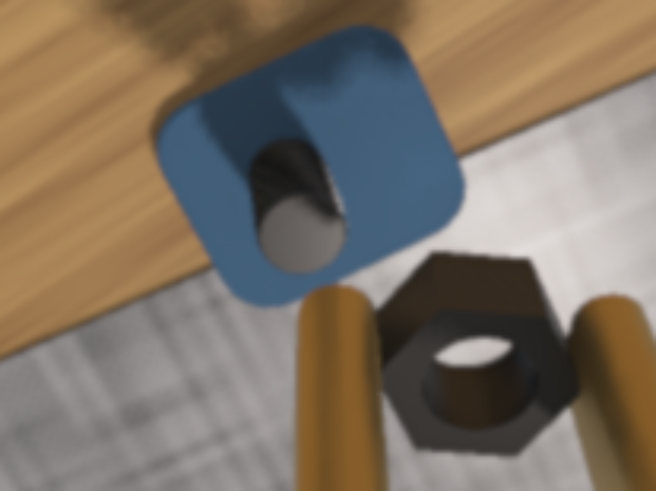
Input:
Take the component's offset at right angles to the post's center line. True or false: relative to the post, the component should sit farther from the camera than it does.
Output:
False
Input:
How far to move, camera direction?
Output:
7.7 mm toward the camera.
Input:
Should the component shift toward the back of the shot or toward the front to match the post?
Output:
Toward the front
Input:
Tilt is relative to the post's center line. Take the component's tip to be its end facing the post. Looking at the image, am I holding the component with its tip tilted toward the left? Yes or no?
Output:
No
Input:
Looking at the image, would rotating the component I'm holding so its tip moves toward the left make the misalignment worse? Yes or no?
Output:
No
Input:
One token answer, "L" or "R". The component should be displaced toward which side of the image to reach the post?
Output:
L
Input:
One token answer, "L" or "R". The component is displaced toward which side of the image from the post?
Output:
R
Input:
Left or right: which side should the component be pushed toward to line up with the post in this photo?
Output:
left
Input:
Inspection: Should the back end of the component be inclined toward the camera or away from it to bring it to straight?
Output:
The back end should be inclined 5° toward the camera.
